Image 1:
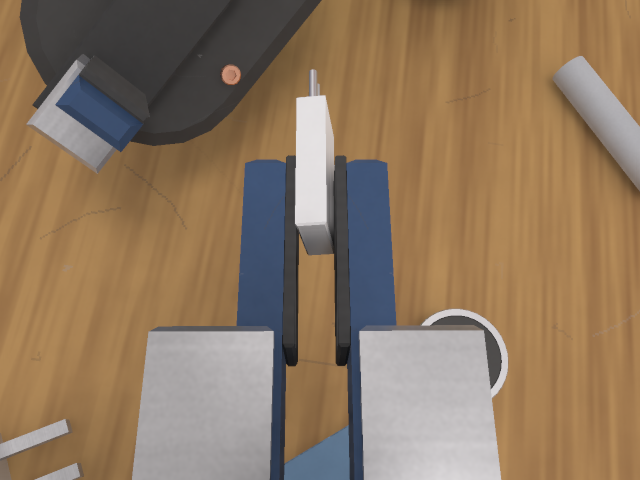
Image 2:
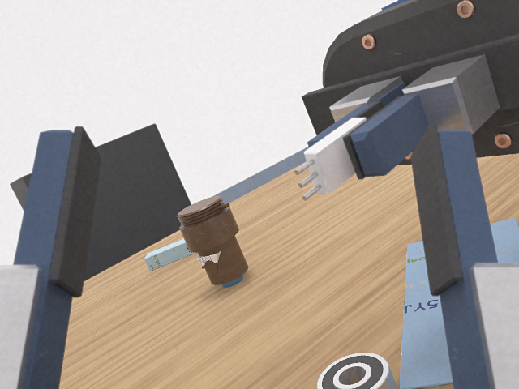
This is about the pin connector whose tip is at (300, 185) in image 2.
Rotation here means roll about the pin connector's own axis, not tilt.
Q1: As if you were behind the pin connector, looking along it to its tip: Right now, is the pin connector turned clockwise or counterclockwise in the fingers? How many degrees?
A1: 8° counterclockwise
